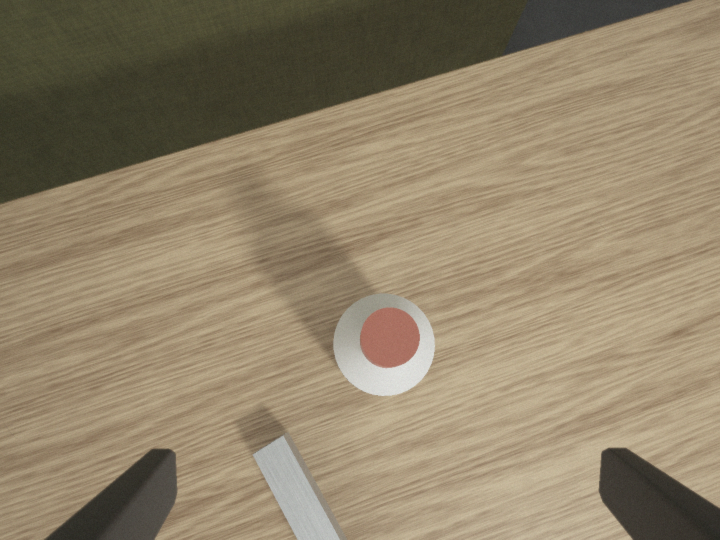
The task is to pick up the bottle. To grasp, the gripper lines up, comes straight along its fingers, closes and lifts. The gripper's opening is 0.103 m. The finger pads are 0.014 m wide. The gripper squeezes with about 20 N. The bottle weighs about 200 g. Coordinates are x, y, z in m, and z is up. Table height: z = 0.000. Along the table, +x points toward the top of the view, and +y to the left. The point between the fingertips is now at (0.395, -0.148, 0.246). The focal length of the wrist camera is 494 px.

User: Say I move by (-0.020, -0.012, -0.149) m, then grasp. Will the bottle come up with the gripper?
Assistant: No
